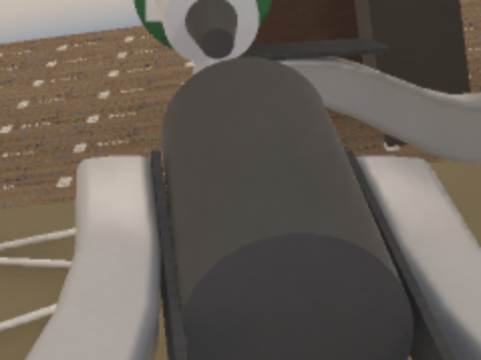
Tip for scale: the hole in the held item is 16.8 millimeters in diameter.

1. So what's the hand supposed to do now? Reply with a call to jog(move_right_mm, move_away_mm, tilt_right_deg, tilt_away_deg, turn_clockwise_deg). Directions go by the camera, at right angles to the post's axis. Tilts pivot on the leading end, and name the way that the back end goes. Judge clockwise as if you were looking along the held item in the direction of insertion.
jog(-0.4, -0.1, 1, 0, 0)

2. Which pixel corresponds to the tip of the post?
(217, 43)

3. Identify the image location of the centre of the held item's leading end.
(245, 133)

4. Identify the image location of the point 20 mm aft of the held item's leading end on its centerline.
(268, 226)

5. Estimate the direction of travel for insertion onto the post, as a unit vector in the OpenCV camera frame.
[0.00, -0.29, 0.96]

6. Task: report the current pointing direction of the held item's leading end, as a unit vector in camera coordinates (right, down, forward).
[0.01, -0.29, 0.96]

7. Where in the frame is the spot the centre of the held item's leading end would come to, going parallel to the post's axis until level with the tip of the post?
(220, 44)
